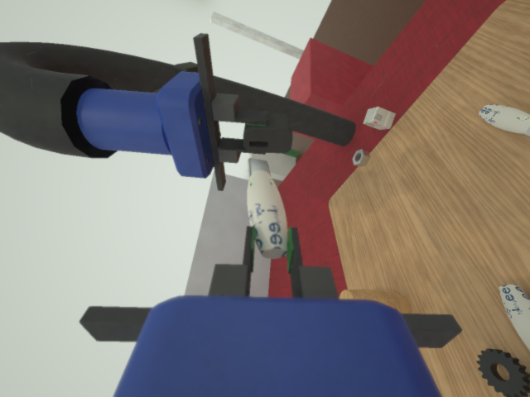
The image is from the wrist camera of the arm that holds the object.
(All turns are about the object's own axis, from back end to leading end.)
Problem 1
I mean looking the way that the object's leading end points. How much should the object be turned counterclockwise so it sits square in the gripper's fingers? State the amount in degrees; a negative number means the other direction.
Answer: 16
